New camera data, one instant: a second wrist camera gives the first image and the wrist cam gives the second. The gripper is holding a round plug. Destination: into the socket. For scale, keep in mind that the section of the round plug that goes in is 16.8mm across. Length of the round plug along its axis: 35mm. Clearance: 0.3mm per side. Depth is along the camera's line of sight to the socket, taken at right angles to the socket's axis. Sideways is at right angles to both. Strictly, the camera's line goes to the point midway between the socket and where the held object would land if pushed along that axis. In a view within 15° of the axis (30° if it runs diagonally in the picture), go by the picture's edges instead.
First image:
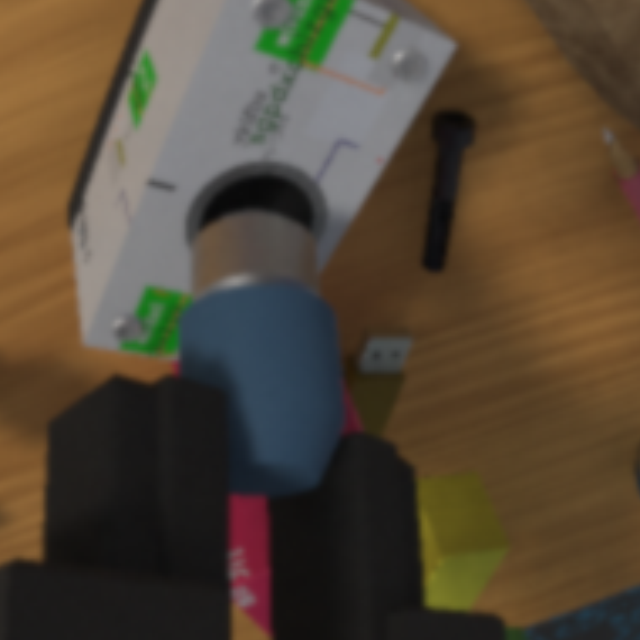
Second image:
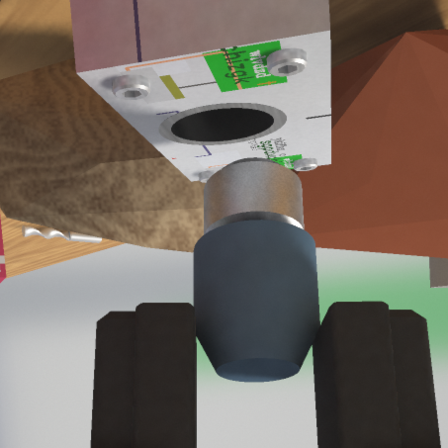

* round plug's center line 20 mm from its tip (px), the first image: x=259, y=367
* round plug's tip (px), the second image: x=252, y=178

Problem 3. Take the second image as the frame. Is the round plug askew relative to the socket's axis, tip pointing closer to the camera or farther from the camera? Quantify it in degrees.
21° farther

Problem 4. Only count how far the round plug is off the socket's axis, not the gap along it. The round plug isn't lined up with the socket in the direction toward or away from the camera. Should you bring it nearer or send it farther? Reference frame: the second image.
Nearer

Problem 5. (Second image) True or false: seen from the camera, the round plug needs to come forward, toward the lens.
True

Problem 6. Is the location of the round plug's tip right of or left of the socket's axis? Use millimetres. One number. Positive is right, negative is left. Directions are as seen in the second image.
+4.4

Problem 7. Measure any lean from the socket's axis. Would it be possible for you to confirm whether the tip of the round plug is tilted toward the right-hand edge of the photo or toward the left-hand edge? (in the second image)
It is tilted toward the right-hand edge.

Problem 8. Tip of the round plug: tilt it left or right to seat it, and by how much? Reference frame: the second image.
Left by 2°
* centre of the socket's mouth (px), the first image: x=257, y=223
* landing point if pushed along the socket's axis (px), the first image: x=239, y=202
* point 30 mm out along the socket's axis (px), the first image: x=312, y=362
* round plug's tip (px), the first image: x=252, y=236
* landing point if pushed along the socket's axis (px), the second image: x=248, y=127
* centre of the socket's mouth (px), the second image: x=222, y=125
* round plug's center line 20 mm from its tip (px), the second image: x=255, y=284
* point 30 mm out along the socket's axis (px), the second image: x=234, y=303
